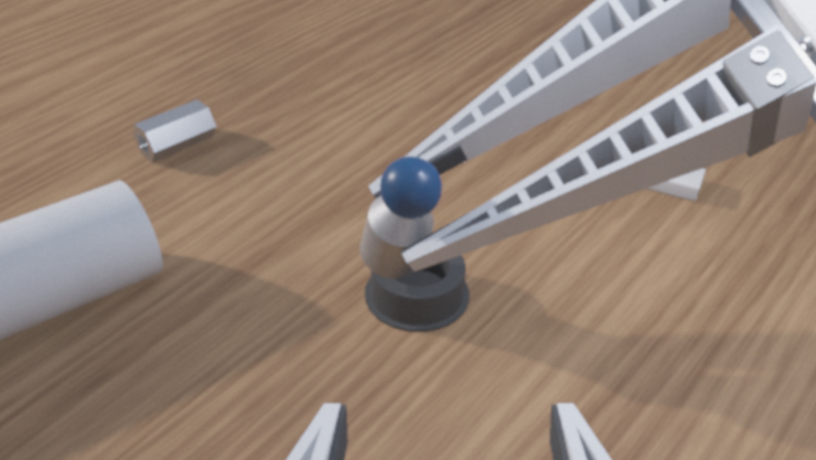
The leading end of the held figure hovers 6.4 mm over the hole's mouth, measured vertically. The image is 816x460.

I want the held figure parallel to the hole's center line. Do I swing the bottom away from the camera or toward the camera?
Toward

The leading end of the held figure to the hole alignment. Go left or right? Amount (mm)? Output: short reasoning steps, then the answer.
Bottom at x=390, y=252, hole at x=418, y=265
Gap along the axis ≈ 6.4 mm
Pushed straight in, it lands at x=390, y=267
Its miss has a component of 27.5 px left
Scale that way ≈ 3.16 px/mm
Offset = 27.5 / 3.16 = 8.7 mm
Final answer: Right, 8.7 mm

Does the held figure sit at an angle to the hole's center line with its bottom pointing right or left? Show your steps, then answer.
Bottom at x=390, y=252
30 mm back along its center line: x=408, y=196
If it were straight, that would be at x=391, y=173
The difference has a component of 17.3 px right
At about 3.51 px/mm, that's 17.3 / 3.51 = 4.9 mm
Its rear end leans asin(4.9 / 30) = 9° that way, so its bottom points left
Final answer: Left

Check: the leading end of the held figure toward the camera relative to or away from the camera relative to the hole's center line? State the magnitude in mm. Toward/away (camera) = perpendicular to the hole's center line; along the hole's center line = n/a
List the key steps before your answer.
Bottom at x=390, y=252, hole at x=418, y=265
Gap along the axis ≈ 6.4 mm
Pushed straight in, it lands at x=390, y=267
Its miss has a component of 2.8 px toward the camera
Scale that way ≈ 2.09 px/mm
Offset = 2.8 / 2.09 = 1.3 mm
Final answer: Toward, 1.3 mm
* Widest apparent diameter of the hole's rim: 62 px
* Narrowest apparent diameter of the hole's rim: 41 px
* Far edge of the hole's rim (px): x=418, y=245
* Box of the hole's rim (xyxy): [387, 245, 449, 286]
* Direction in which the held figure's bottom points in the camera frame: [-0.22, 0.48, 0.85]
